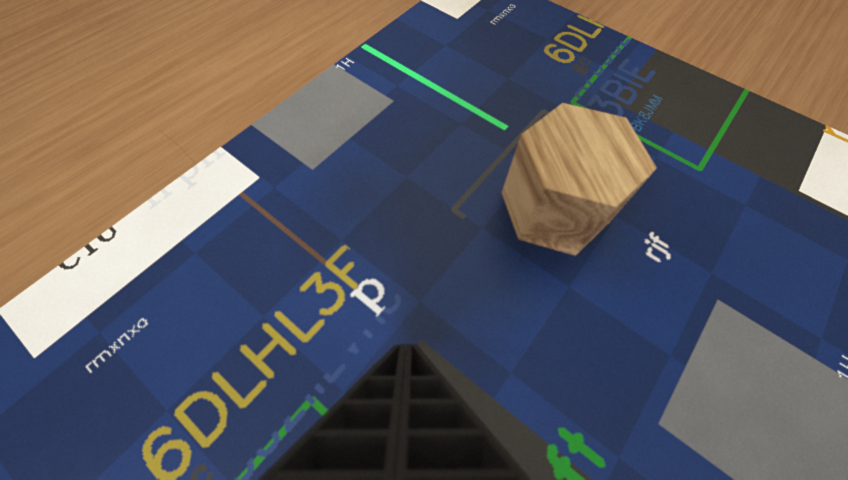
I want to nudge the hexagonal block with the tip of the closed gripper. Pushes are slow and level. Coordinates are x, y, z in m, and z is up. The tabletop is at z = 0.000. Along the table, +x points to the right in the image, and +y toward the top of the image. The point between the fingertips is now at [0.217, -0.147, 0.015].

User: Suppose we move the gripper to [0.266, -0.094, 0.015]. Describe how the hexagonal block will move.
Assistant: It slides along with almost no turn.

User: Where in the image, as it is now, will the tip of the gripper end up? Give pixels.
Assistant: [552, 210]

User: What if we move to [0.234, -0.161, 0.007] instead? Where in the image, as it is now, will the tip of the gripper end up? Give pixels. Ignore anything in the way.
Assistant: [468, 430]
